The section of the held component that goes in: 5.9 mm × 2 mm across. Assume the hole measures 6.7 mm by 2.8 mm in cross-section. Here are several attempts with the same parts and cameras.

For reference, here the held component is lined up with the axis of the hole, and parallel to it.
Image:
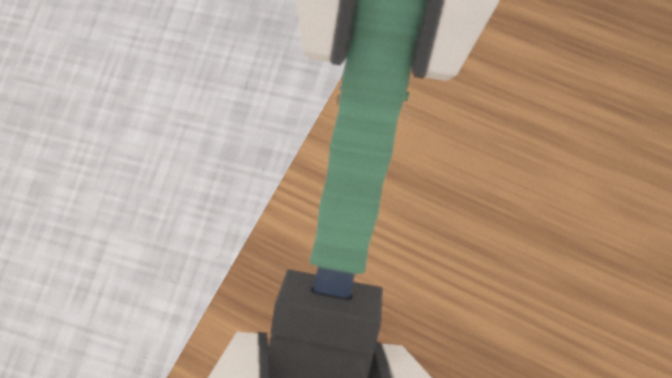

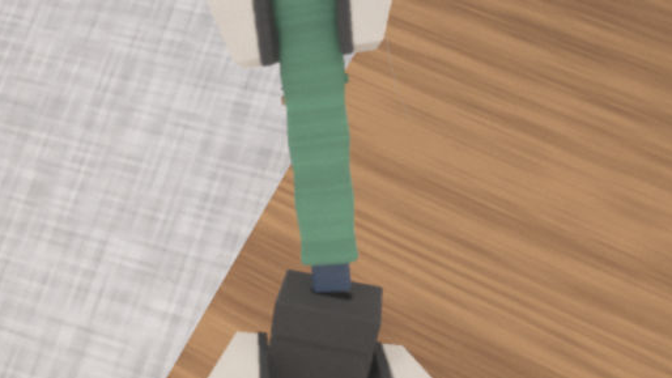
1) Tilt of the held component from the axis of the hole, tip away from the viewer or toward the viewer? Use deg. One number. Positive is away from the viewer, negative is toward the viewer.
-4
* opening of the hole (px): (331, 293)

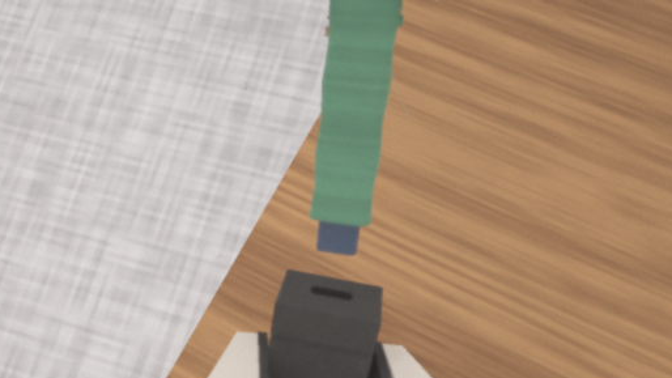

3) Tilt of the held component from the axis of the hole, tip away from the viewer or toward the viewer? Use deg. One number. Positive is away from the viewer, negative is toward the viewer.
-3
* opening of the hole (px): (331, 293)

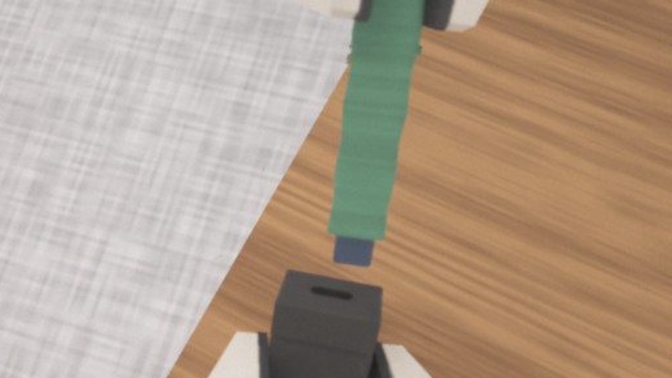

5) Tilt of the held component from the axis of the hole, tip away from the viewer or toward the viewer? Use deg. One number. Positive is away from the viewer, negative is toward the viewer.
-1
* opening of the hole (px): (331, 293)

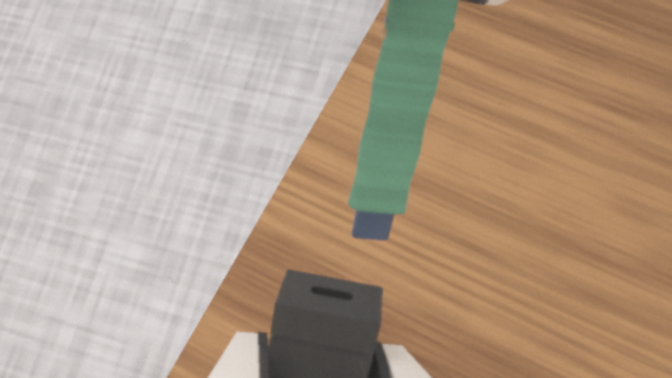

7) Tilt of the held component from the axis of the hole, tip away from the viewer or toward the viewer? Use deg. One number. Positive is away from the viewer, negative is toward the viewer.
0
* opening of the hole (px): (331, 293)

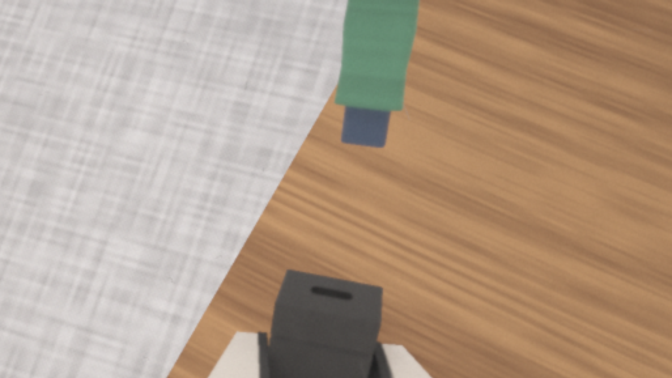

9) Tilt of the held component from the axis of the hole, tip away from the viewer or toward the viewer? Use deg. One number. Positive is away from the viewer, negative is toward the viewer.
0
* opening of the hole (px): (331, 293)

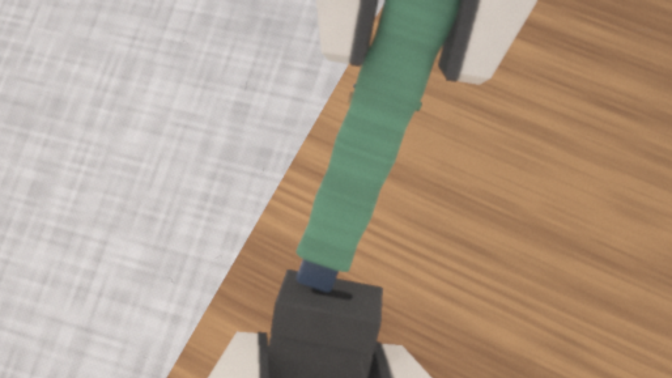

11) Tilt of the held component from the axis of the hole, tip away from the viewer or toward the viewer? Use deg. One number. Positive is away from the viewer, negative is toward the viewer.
4
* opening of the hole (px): (331, 293)

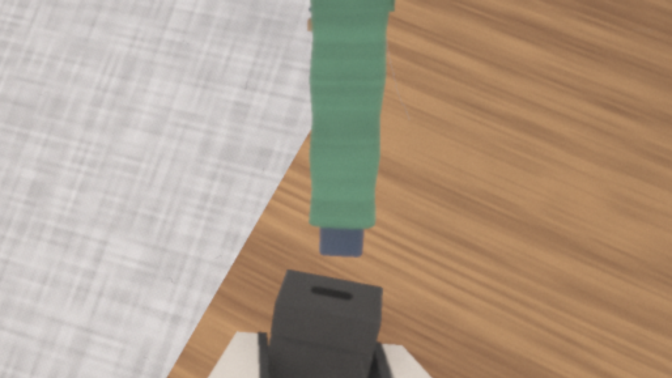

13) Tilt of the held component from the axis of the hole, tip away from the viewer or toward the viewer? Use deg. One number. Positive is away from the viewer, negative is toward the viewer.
6
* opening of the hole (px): (331, 293)
